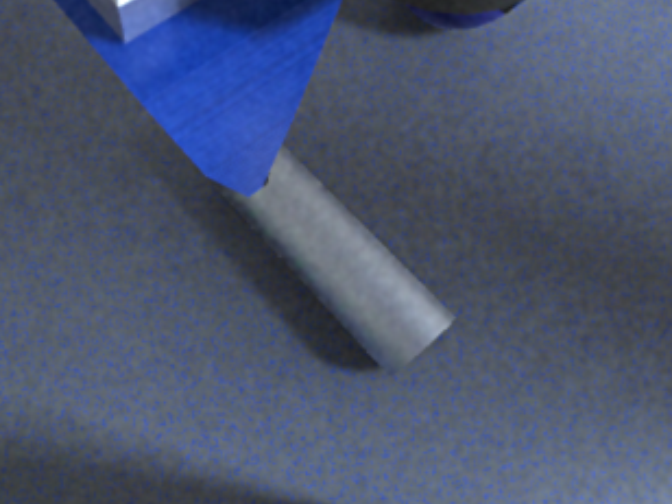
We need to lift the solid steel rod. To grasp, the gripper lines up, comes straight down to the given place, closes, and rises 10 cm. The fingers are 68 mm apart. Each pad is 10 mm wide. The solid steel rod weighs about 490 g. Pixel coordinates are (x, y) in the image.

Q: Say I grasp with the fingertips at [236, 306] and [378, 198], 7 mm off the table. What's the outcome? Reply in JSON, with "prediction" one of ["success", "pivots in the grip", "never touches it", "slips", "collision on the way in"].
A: {"prediction": "success"}
